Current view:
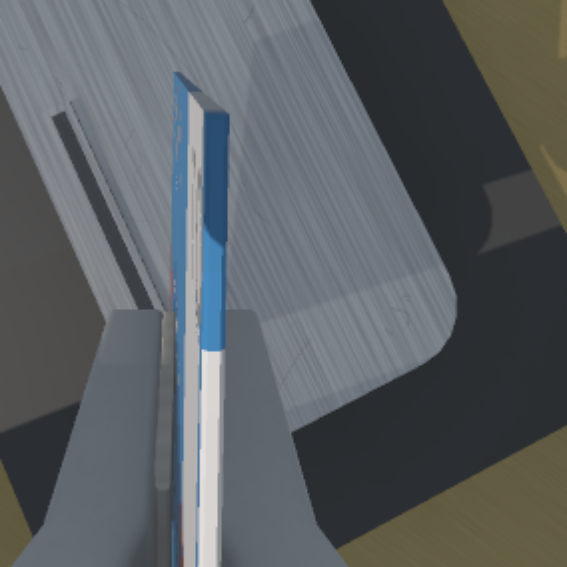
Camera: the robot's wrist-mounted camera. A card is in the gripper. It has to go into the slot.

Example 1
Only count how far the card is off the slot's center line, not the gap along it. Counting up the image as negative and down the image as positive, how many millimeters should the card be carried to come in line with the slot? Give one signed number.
+4 mm
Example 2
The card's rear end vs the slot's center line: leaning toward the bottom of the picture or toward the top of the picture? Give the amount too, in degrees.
Down, 10.2 degrees
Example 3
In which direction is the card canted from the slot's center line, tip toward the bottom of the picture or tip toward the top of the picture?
Up
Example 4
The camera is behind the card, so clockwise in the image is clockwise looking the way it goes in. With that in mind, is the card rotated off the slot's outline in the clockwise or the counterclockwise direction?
It's rotated off in the clockwise direction.
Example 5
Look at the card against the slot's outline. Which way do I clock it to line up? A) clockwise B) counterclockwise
B
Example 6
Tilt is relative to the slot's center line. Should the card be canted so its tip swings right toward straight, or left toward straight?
Right
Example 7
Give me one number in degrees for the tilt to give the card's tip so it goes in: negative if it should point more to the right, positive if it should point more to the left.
-1.8°
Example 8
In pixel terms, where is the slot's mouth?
(117, 245)
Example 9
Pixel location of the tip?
(174, 233)
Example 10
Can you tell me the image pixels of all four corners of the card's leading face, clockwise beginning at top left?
(173, 79), (179, 80), (174, 382), (169, 382)
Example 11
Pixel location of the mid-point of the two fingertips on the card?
(182, 352)
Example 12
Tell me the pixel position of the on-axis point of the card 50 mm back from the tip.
(181, 371)
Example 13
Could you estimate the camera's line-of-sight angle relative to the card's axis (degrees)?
14.7 degrees
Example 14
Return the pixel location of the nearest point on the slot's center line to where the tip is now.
(107, 255)
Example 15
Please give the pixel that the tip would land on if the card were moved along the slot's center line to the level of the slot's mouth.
(175, 225)
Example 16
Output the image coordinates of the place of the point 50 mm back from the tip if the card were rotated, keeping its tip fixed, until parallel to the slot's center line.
(165, 275)
